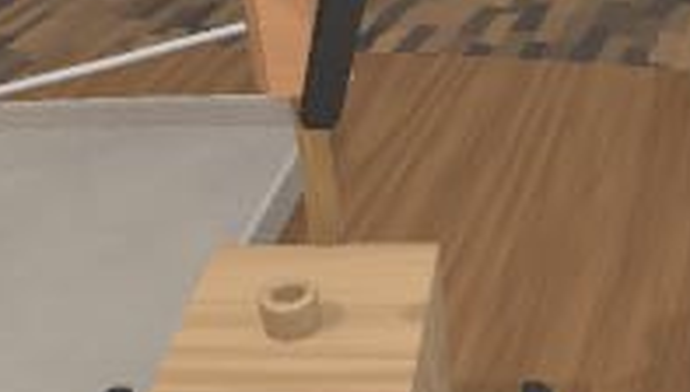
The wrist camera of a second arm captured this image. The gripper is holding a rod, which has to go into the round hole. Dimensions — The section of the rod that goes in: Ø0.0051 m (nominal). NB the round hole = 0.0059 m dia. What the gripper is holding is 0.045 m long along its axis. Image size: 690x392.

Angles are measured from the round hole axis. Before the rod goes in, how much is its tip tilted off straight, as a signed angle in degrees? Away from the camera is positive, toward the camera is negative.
-8°
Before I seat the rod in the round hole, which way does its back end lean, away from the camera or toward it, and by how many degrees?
Away from the camera, by 8 degrees.
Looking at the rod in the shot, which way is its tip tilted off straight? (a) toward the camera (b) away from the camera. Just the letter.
a
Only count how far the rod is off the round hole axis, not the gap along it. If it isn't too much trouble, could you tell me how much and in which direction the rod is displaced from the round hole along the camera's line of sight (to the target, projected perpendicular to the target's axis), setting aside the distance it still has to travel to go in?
7.0 mm toward the camera
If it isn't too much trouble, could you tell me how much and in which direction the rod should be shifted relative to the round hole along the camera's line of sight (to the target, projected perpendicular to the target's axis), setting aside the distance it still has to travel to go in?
7.0 mm away from the camera
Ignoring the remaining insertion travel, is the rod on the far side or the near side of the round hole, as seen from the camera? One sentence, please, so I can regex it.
It is on the near side.
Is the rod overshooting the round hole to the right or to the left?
right
